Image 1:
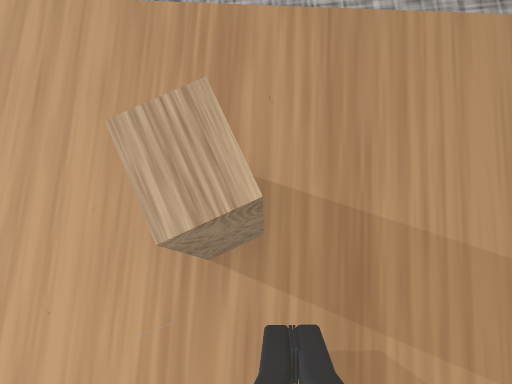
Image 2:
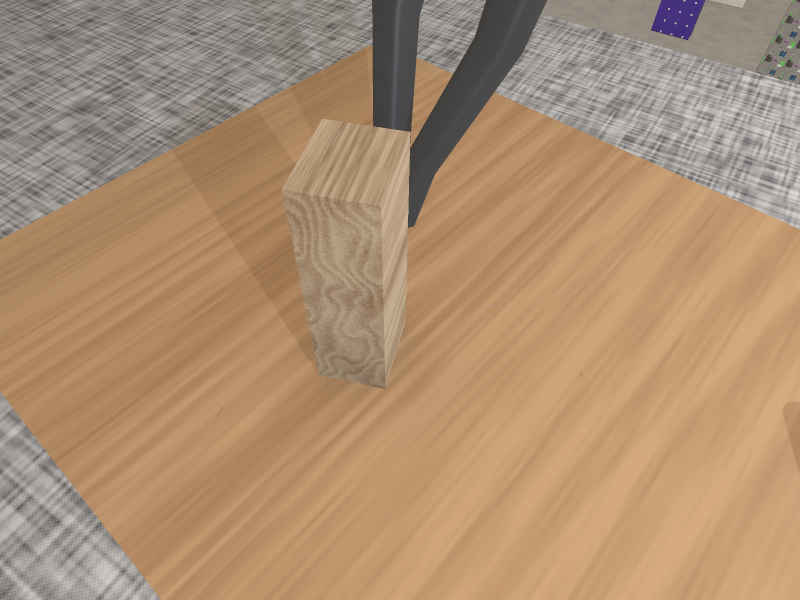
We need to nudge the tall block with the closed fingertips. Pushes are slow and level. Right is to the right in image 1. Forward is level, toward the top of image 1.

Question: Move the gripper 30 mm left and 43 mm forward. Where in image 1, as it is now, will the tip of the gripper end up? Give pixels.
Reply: (215, 230)

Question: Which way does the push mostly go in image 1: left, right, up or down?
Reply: up

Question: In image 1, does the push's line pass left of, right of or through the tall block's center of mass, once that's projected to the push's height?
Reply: Left of it

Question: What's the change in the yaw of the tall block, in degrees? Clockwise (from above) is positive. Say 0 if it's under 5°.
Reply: 24
